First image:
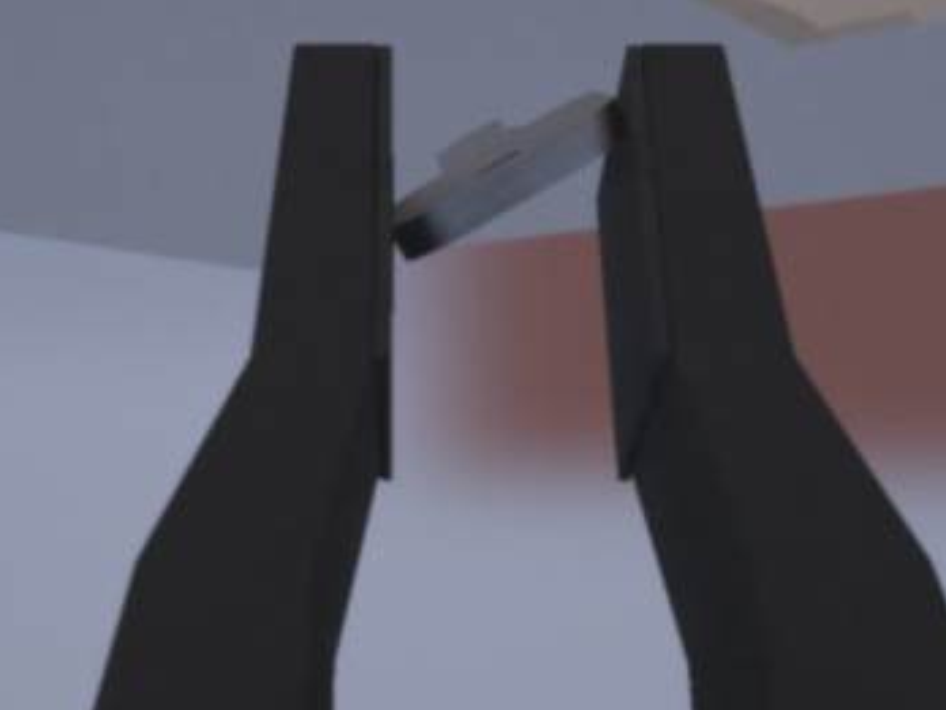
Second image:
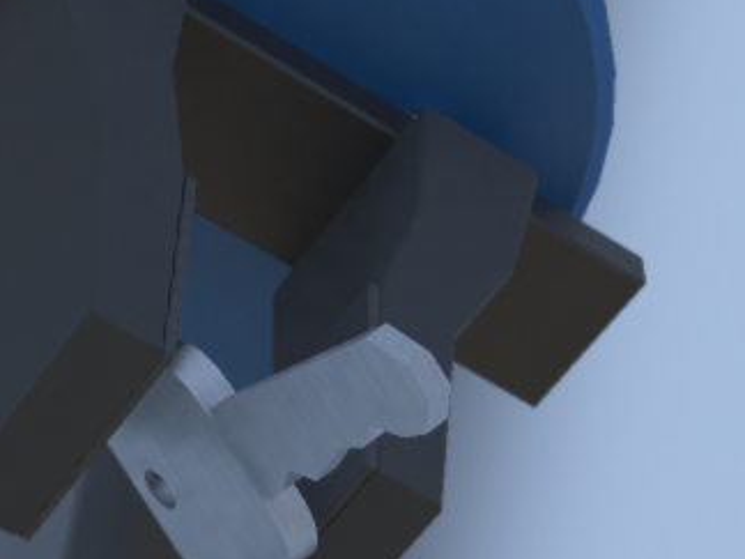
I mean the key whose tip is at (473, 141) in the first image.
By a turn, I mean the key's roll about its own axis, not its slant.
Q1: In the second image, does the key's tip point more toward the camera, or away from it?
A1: toward
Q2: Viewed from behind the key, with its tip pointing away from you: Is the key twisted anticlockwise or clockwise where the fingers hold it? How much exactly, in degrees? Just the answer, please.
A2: anticlockwise, 30°
